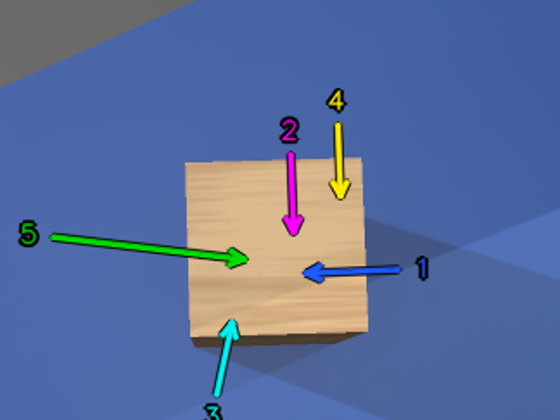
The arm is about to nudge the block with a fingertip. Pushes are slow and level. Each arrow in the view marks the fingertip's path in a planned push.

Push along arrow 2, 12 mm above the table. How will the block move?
It slides, and turns clockwise by about 10° (seen from above).
